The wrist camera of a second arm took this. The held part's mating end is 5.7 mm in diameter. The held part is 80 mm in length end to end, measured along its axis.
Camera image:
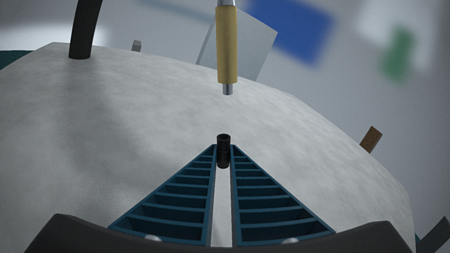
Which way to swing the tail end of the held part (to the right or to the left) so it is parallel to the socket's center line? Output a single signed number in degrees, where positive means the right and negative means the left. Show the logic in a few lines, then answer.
Leading end at (227, 93)
30 mm back along its center line: (226, 39)
If it were straight, that would be at (229, 39)
The difference has a component of 2.6 px to the left
At about 1.94 px/mm, that's 2.6 / 1.94 = 1.3 mm
Its tail end leans asin(1.3 / 30) = 2° that way, so its leading end points to the right
Final answer: 2

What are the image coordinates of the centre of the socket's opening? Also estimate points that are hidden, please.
(223, 137)

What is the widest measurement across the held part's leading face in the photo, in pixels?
10

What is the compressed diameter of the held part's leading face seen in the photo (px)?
3

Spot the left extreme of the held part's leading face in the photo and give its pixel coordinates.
(222, 93)

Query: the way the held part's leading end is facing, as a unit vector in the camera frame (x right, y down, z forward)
[0.02, 0.87, 0.50]

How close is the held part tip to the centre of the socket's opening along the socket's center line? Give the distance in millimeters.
28.8 mm

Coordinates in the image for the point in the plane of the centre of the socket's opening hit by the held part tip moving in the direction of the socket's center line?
(226, 137)
